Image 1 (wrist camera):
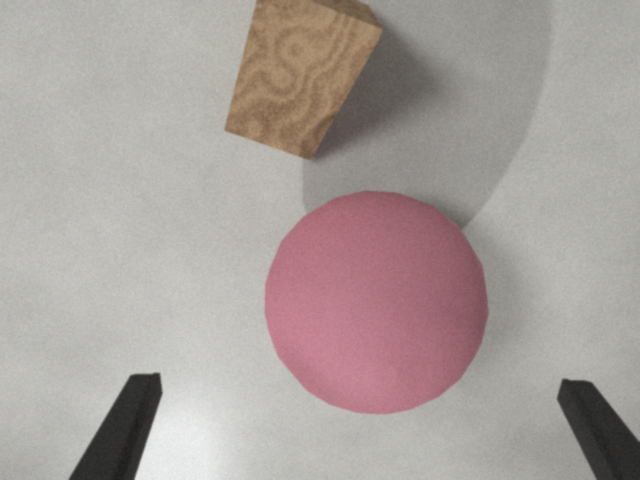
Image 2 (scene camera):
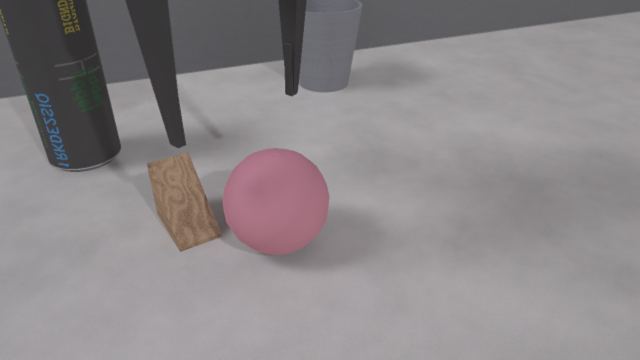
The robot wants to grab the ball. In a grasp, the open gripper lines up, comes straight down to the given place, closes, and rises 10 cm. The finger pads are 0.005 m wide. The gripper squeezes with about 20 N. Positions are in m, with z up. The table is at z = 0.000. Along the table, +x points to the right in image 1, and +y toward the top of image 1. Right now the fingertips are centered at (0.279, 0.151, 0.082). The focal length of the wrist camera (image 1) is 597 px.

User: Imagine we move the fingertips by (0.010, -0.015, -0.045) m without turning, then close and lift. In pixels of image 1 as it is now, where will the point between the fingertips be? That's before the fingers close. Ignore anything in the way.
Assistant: (384, 311)

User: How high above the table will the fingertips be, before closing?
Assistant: 0.037 m

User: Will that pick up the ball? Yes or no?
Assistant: Yes

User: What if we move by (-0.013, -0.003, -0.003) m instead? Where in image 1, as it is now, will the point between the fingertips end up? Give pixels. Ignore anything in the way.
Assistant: (293, 385)

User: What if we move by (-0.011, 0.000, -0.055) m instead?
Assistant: (307, 245)
